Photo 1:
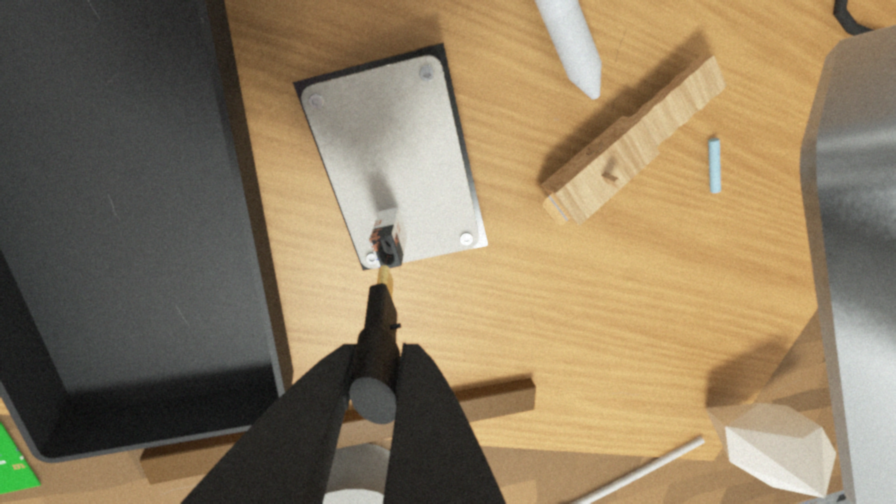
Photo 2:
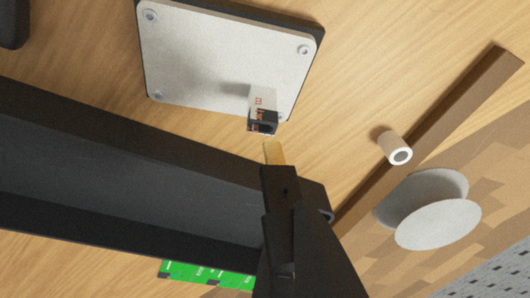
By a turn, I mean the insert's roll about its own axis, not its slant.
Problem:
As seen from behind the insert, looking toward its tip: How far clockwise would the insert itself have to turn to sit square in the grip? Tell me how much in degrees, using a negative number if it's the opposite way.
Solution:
12
